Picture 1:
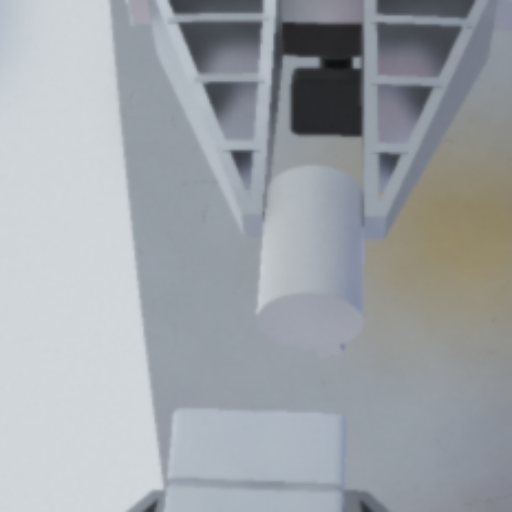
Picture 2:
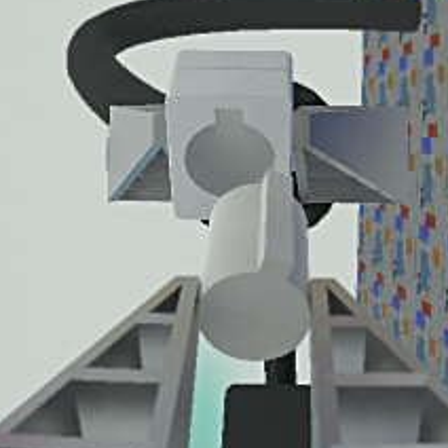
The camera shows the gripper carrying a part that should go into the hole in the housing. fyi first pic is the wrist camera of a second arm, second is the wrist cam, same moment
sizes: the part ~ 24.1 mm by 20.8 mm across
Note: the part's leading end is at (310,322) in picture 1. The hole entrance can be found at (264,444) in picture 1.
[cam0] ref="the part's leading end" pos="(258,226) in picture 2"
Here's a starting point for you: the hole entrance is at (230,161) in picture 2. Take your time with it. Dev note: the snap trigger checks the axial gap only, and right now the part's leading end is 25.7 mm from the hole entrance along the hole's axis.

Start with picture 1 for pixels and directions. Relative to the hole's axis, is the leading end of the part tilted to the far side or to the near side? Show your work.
Leading end at (310,322)
30 mm back along its center line: (314,202)
If it were straight, that would be at (315,194)
The difference has a component of 7.6 px to the far side
At about 2.63 px/mm, that's 7.6 / 2.63 = 2.9 mm
Its back end leans asin(2.9 / 30) = 6° that way, so its leading end points to the near side
Answer: Near side

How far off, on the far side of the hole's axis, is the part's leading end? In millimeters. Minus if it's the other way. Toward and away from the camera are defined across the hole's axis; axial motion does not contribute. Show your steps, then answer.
Picture 1: leading end at (310,322), hole at (264,444)
Picture 2: leading end at (258,226), hole at (230,161)
Let g be the gap along the axis, d the offset away from picture 1's camera, and s the offset to the right in picture 1
s ≈ 7.4 mm
In picture 1 it looks 24.3 mm out along the axis: 0.95 g - 0.32 d + 0.01 s = 24.3
In picture 2 it looks 13.1 mm out along the axis: 0.56 g - 0.82 d - 0.13 s = 13.1
Solving: g = 25.6 mm, d = 0.3 mm
Answer: 0.3

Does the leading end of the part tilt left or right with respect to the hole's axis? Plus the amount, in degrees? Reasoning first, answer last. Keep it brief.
Leading end at (310,322)
30 mm back along its center line: (314,202)
If it were straight, that would be at (315,194)
The difference has a component of 0.2 px right
At about 4.74 px/mm, that's 0.2 / 4.74 = 0.0 mm
Its back end leans asin(0.0 / 30) = 0° that way
Answer: 0°

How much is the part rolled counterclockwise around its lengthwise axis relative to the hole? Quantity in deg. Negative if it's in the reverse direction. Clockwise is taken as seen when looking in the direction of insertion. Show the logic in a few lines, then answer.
Across its leading end, its midline runs from (261,329) to (360,314)
Matched to the hole, that would run from (257,320) to (362,323)
So it's rolled about 19° clockwise
Answer: -19

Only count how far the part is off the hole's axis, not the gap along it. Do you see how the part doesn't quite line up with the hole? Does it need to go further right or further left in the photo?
It needs to go further left.

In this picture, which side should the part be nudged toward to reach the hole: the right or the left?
It should be nudged toward the left.
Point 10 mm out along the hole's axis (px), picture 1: (267,394)
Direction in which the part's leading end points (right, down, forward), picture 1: [-0.05, 0.89, -0.46]
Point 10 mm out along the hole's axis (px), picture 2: (227,185)
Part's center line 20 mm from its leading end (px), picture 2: (255,281)
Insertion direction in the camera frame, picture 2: [-0.01, -0.57, 0.82]
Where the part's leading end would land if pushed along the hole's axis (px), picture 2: (261,158)
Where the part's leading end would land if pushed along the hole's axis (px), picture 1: (304,447)

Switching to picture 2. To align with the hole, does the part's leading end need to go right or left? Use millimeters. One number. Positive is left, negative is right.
7.3

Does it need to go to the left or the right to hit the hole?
left
